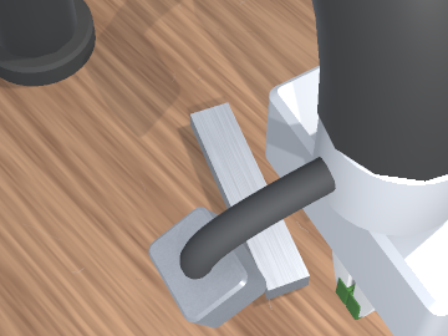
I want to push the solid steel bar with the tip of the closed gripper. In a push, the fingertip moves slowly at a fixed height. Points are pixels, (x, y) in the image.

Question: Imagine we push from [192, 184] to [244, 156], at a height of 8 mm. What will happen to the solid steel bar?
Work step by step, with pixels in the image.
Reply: In the image, it goes mostly right.
The center of mass is at [246, 196].
The push's line passes above the center of mass.
Pushing right, above the center of mass, turns it clockwise.
Answer: It slides, and turns clockwise by about 20° (seen from above).
